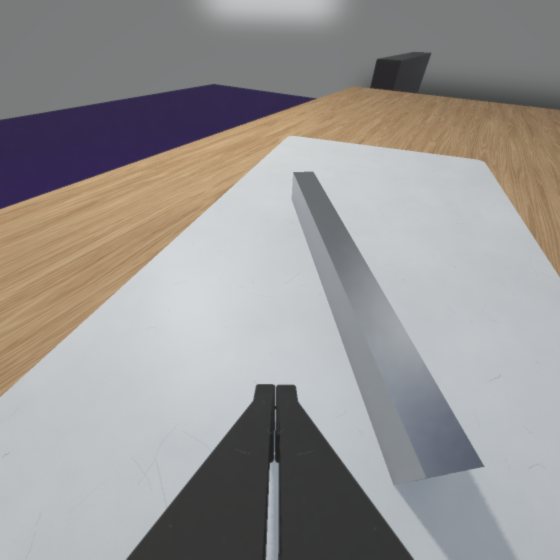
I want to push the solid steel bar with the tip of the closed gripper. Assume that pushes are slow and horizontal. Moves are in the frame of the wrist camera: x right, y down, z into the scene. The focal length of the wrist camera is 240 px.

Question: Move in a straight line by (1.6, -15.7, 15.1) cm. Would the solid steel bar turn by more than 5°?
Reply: No.

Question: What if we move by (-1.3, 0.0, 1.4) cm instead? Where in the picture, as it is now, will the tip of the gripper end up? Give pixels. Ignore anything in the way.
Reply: (252, 382)
